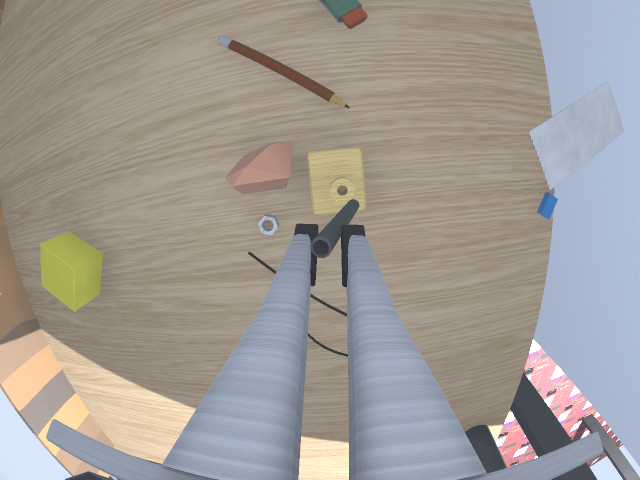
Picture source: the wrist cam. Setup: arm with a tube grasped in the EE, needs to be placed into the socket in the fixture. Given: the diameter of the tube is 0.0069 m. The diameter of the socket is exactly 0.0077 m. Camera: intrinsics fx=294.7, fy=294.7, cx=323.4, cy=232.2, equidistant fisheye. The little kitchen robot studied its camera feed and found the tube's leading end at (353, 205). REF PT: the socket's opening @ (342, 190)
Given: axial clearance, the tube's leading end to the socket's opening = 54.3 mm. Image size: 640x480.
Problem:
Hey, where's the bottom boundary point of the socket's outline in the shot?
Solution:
(342, 195)
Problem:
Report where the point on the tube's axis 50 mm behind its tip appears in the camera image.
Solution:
(336, 227)
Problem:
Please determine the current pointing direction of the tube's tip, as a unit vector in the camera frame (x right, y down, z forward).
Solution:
[0.23, -0.26, 0.94]
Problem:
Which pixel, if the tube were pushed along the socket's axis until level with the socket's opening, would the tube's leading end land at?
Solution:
(347, 192)
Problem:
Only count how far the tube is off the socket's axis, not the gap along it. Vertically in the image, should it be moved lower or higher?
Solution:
Higher
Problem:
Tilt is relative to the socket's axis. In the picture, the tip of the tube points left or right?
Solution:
right
